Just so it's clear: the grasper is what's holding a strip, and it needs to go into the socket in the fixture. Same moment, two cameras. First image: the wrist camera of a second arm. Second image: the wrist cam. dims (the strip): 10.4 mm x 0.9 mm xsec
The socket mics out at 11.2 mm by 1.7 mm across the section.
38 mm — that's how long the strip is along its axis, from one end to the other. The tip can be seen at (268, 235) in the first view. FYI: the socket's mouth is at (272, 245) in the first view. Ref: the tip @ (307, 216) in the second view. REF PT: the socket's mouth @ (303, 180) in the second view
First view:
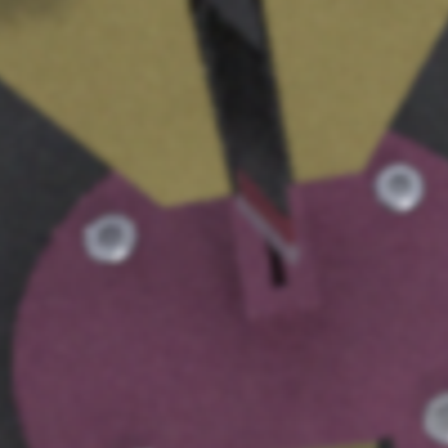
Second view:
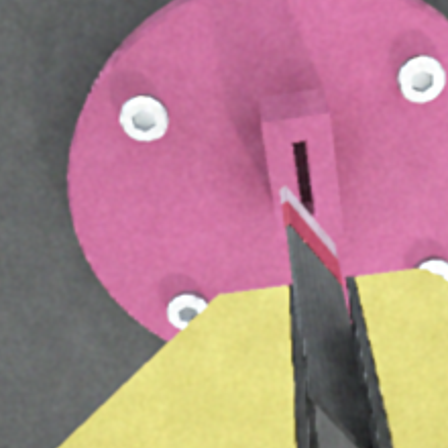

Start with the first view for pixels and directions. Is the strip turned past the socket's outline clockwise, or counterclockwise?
counterclockwise
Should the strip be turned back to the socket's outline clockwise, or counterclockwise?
clockwise
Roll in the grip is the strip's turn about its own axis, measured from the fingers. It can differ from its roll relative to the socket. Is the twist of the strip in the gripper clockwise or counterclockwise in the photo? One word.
counterclockwise
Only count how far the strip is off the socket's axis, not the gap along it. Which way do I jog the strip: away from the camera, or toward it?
away
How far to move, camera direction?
1.8 mm away from the camera.
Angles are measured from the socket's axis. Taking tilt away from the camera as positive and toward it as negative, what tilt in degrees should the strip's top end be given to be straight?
-4°
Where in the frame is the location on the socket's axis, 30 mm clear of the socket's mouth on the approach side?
(248, 115)
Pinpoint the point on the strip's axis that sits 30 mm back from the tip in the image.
(244, 81)
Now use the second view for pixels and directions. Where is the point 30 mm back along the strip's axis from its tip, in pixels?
(333, 367)
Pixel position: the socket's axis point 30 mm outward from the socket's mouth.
(326, 328)
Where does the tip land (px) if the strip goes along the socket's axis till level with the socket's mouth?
(304, 192)
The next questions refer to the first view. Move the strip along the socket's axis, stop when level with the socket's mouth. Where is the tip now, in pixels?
(273, 258)
